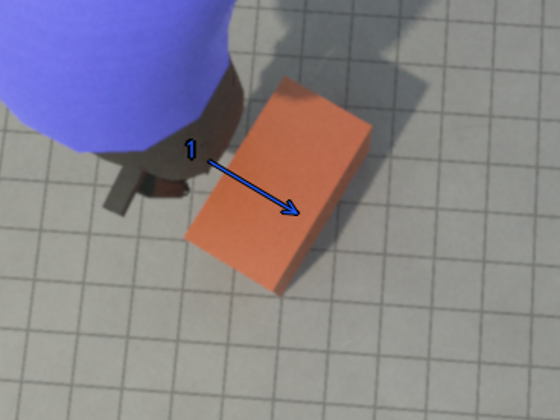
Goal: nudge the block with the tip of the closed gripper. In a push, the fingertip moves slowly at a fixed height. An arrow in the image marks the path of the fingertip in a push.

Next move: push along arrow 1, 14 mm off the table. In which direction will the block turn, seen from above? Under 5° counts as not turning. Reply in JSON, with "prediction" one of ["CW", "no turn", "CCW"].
{"prediction": "CCW"}
